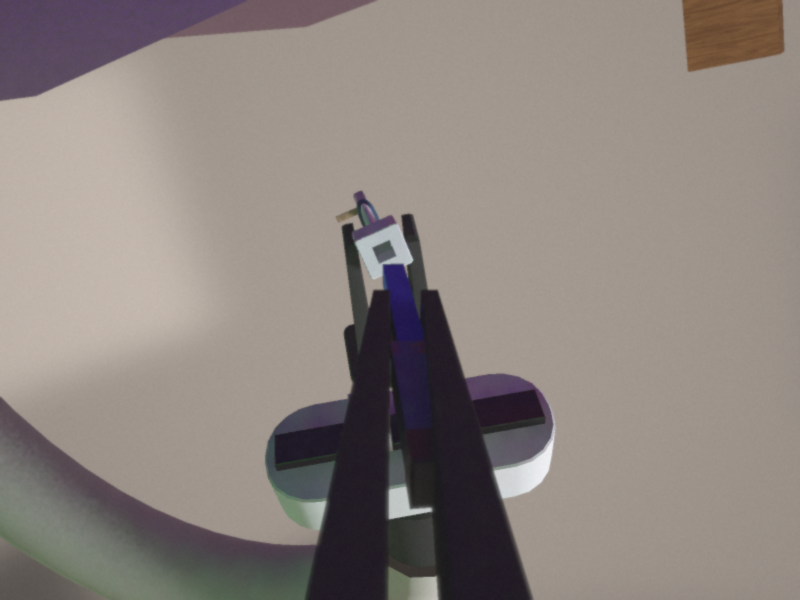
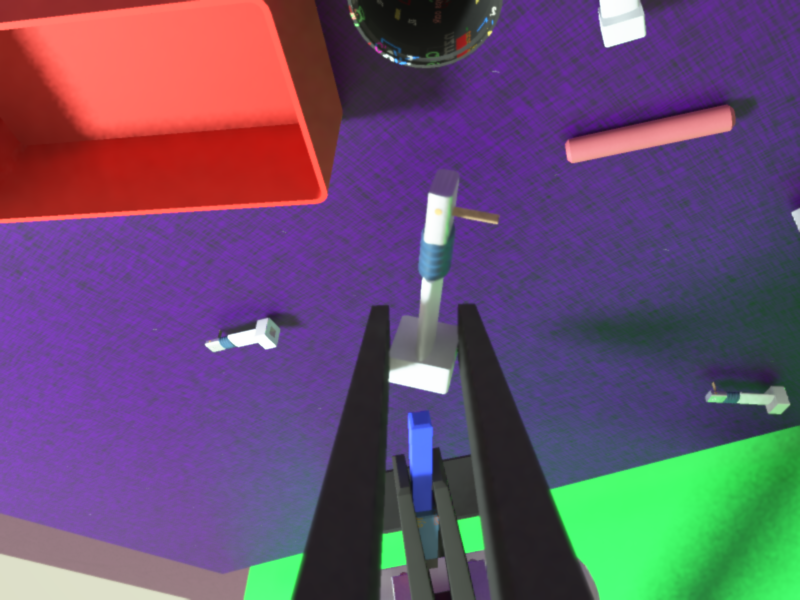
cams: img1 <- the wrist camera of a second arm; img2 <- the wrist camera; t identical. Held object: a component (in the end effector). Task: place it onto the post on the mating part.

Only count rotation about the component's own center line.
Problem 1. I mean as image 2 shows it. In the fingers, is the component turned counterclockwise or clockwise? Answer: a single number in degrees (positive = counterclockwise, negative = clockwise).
-14
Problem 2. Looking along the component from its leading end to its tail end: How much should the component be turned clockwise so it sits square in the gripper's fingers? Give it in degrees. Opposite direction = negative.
14
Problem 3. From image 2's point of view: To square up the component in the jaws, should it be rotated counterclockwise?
Yes
